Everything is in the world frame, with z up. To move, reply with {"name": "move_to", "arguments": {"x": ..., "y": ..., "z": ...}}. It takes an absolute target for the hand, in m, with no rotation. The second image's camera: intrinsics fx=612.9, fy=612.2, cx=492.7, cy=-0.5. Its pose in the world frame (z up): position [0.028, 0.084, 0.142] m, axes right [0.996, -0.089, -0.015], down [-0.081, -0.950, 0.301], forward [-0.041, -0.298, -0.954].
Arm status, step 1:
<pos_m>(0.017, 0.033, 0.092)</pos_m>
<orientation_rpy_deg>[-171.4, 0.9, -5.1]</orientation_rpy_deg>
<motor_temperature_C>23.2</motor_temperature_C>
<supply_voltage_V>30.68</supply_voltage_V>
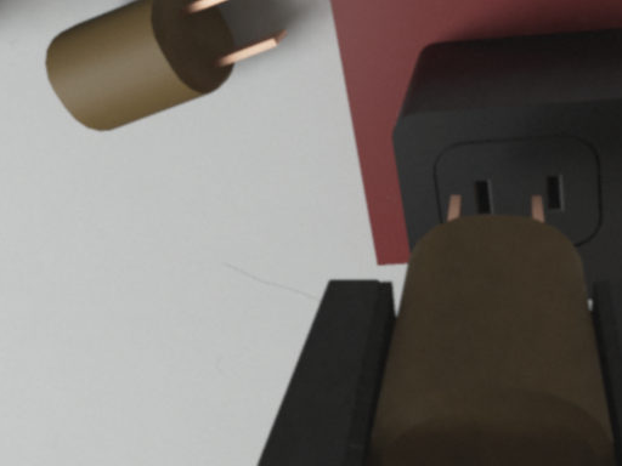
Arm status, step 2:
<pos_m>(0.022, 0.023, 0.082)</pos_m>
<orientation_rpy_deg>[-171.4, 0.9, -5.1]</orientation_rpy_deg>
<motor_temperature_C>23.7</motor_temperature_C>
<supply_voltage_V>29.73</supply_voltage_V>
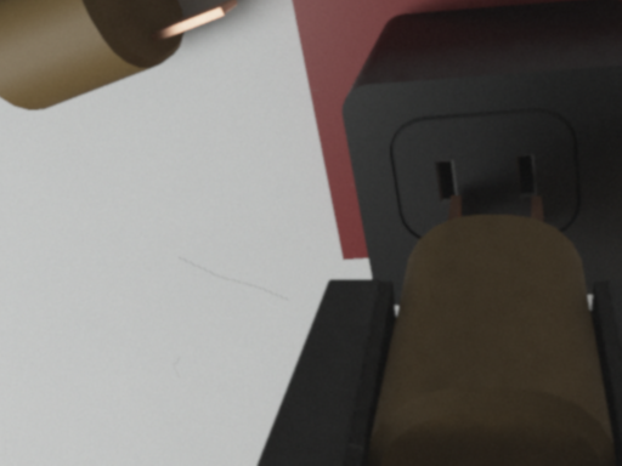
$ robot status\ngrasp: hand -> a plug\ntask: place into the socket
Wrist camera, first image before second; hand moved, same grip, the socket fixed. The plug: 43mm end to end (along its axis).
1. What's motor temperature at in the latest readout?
23.7 C
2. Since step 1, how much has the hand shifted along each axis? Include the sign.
(0.005, -0.010, -0.010)
